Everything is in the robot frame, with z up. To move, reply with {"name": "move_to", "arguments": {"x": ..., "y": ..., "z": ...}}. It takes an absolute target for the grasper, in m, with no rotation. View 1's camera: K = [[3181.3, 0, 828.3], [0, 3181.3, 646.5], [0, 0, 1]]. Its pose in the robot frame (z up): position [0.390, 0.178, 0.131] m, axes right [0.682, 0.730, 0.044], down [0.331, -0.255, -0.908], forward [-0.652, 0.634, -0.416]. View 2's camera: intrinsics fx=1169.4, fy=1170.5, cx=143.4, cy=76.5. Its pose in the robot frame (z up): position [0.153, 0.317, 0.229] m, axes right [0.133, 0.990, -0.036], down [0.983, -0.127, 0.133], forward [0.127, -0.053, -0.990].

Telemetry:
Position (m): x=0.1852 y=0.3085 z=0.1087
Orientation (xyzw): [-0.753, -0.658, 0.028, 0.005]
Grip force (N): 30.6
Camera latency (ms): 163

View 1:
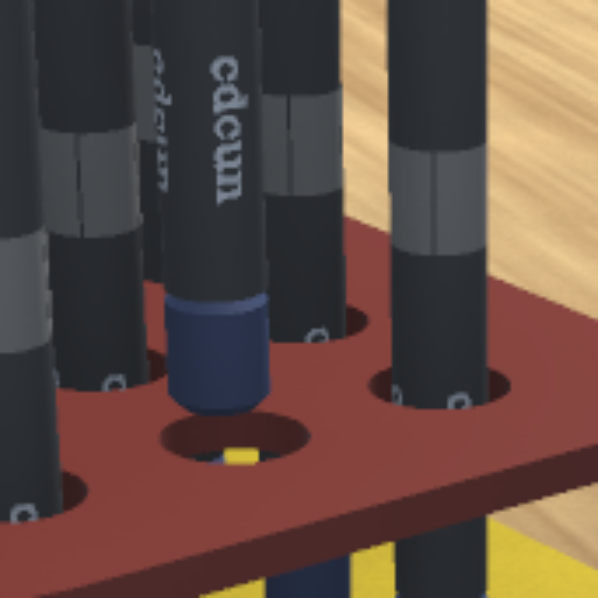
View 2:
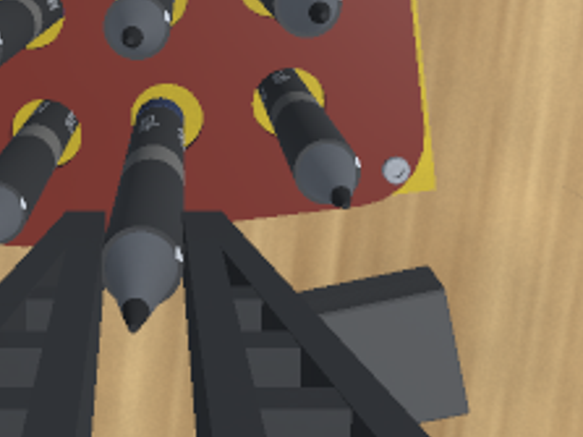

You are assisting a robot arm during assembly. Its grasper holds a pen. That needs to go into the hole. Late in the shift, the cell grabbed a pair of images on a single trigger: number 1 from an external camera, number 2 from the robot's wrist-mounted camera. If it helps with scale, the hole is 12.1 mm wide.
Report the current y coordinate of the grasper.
0.3085 m
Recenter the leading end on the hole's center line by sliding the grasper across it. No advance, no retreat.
{"name": "move_to", "arguments": {"x": 0.1857, "y": 0.3095, "z": 0.1087}}
